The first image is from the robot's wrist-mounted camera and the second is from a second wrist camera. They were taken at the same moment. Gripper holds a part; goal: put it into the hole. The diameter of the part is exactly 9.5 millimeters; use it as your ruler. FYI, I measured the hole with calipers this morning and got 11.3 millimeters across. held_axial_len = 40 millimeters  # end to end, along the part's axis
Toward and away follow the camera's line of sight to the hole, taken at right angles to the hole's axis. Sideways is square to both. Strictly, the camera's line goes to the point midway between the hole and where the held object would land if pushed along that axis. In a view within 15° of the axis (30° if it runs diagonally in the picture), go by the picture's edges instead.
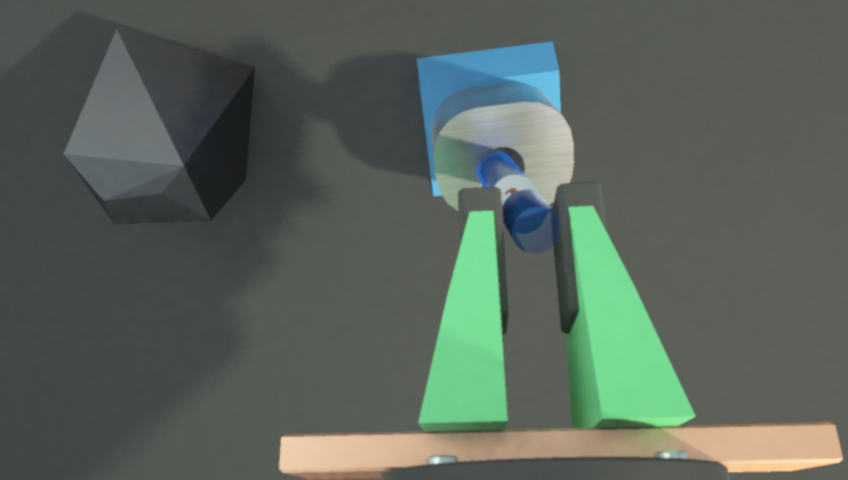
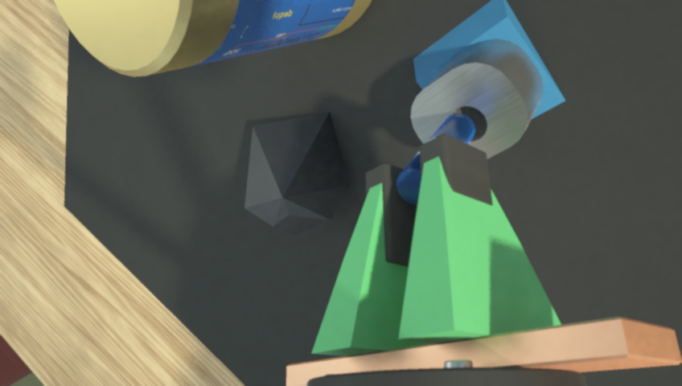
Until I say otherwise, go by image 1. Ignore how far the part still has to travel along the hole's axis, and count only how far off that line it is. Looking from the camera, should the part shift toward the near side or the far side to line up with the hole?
Far side
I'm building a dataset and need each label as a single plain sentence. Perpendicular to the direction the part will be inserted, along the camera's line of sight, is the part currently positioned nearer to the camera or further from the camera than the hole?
It is positioned nearer to the camera.
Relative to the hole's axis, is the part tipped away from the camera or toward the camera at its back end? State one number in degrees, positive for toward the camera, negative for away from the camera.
+1
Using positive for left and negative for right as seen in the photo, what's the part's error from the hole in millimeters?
+1.7 mm
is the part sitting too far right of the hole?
no
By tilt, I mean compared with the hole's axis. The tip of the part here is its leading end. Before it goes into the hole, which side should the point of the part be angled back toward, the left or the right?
It should be angled back toward the right.
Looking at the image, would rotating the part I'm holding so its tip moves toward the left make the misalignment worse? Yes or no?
Yes
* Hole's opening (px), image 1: [501, 168]
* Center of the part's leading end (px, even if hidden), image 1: [494, 169]
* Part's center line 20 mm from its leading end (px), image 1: [512, 195]
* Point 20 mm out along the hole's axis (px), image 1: [513, 198]
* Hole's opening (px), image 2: [468, 124]
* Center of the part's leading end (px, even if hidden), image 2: [459, 127]
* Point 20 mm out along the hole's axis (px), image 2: [446, 154]
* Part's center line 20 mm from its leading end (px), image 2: [440, 153]
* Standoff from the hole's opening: 1.7 mm
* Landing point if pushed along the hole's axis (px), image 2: [461, 125]
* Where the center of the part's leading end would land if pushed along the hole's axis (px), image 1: [494, 167]
